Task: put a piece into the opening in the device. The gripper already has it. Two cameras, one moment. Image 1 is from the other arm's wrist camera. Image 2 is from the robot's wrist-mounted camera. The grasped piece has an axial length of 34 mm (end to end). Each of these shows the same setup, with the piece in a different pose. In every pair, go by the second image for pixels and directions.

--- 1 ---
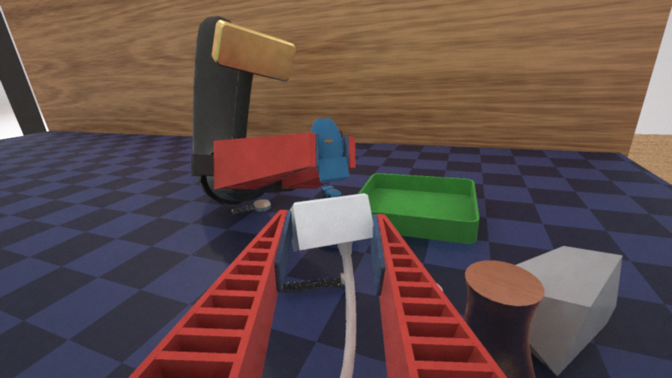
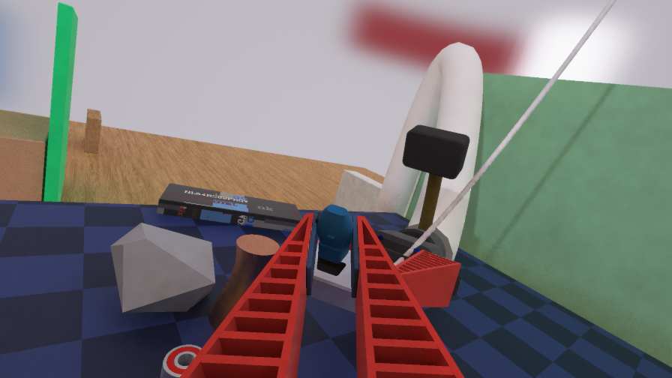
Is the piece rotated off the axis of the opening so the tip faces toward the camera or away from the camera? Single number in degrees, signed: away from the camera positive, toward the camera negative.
0
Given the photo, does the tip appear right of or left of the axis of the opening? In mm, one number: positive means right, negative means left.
0.0
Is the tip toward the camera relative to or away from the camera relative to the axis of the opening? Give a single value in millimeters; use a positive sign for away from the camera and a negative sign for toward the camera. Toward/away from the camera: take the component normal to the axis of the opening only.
0.0
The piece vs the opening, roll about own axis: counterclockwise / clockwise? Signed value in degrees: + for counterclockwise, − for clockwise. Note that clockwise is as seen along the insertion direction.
0
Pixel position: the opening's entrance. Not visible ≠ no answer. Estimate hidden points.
(329, 265)
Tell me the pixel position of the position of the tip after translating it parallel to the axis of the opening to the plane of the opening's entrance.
(329, 265)
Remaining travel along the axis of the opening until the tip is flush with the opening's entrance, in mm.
11.3 mm

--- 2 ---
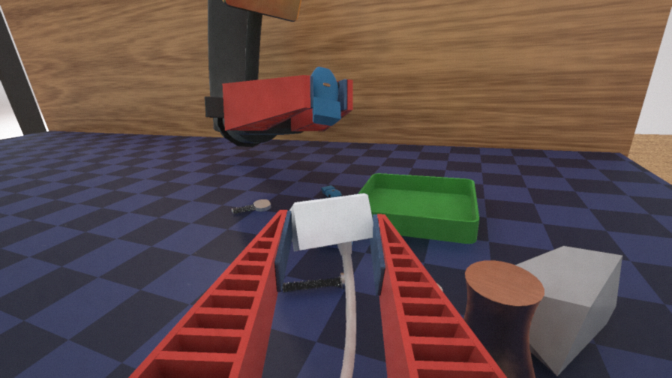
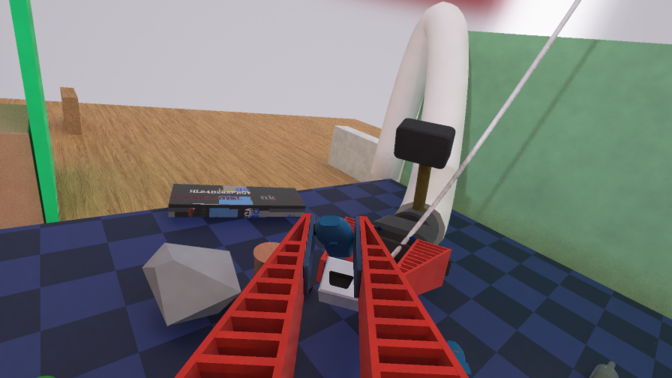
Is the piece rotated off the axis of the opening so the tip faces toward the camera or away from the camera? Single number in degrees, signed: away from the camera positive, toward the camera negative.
+6
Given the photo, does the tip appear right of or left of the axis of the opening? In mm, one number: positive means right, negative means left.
-1.6
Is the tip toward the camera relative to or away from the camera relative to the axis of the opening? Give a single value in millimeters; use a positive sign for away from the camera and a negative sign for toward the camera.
-0.8
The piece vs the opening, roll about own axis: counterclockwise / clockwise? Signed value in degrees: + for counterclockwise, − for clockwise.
+9
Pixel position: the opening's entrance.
(340, 280)
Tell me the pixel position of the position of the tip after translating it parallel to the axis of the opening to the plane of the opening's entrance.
(337, 281)
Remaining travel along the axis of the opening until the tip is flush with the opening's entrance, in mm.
45.7 mm

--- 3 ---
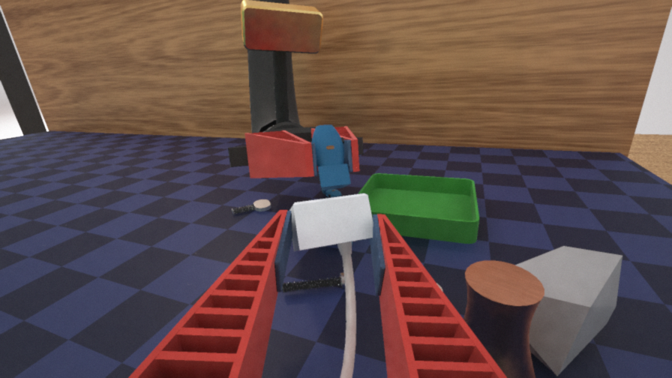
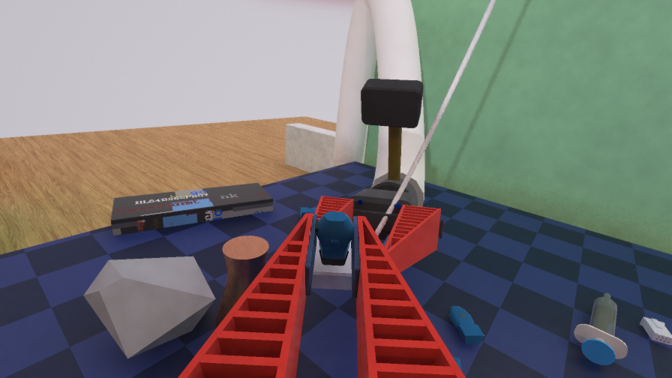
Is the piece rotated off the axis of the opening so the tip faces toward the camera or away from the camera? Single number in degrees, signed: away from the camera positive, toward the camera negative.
0
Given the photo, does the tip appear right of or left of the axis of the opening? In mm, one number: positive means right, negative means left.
0.0
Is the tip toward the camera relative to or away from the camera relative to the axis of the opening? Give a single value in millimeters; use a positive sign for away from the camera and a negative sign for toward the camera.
0.0
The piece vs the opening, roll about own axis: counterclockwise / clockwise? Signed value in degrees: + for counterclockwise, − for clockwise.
0
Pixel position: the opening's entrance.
(333, 257)
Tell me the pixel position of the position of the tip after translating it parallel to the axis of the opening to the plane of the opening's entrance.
(333, 257)
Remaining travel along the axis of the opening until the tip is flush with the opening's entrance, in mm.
7.5 mm

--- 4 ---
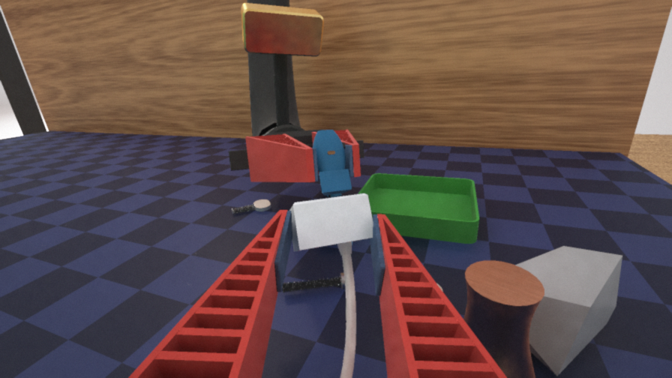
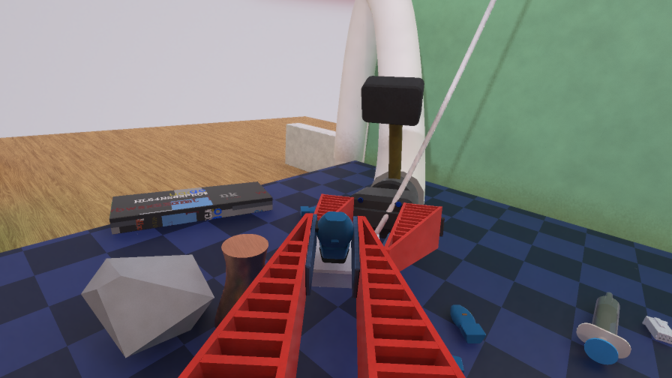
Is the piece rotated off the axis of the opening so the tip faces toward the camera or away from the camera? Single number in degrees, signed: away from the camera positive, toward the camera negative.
0
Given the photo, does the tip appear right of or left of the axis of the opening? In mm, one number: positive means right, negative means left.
0.0
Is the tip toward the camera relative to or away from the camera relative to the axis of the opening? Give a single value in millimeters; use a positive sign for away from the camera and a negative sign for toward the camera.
0.0
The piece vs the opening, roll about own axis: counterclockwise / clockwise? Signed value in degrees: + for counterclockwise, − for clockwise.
0
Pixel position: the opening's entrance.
(334, 254)
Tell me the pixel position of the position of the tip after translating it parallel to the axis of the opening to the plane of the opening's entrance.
(333, 254)
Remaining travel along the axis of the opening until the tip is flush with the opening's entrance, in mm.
4.6 mm

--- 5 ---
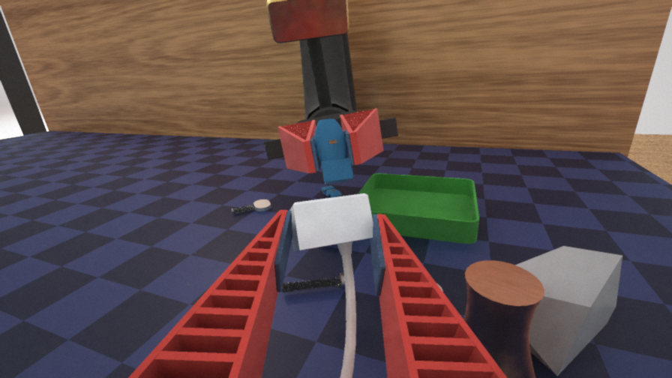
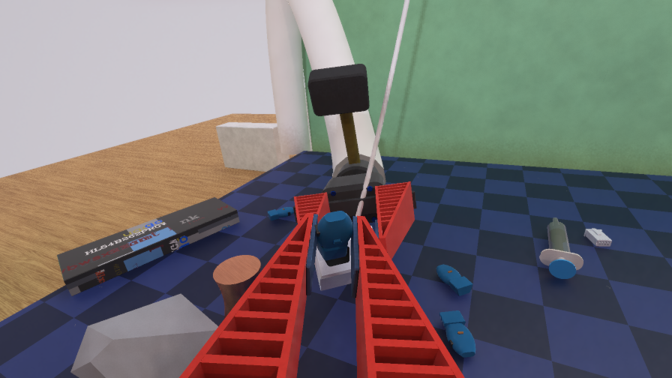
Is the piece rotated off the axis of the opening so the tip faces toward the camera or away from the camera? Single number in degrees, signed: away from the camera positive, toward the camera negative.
-2
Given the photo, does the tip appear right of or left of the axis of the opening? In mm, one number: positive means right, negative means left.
-2.0
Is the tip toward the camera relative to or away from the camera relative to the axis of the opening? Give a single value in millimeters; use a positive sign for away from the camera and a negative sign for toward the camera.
-1.4
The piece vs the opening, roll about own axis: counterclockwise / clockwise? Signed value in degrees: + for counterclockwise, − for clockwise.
-1
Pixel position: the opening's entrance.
(337, 256)
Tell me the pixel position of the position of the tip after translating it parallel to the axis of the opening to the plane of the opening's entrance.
(333, 258)
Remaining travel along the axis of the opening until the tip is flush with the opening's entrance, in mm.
10.6 mm
